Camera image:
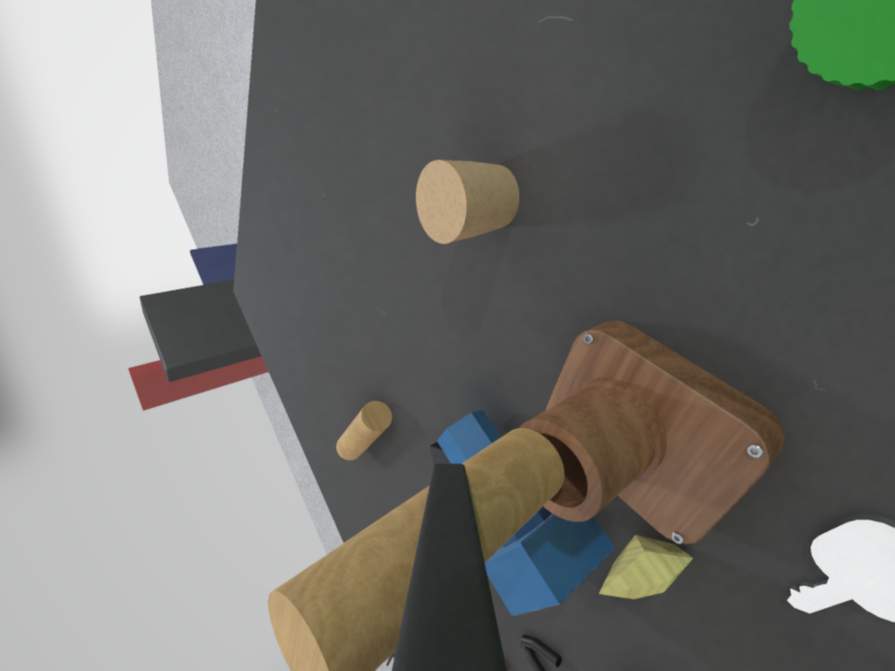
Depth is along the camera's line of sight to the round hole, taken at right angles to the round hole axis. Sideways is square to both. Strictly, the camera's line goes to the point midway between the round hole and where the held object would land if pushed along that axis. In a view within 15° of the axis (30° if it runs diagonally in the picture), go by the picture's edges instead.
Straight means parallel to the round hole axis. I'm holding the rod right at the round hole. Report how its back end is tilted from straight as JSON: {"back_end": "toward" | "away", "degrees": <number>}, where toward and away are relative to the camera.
{"back_end": "toward", "degrees": 9}

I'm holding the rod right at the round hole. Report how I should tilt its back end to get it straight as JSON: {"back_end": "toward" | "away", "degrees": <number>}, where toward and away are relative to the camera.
{"back_end": "away", "degrees": 9}

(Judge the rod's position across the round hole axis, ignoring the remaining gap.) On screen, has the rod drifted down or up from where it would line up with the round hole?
Up

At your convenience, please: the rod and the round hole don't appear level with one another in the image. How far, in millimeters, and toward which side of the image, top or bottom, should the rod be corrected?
Toward the bottom, 6.1 mm

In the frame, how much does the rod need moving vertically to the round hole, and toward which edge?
6.1 mm, toward the bottom edge

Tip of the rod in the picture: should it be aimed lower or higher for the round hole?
lower

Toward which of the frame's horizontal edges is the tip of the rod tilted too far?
Toward the top edge

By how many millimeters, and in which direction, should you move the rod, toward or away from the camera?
5.1 mm toward the camera
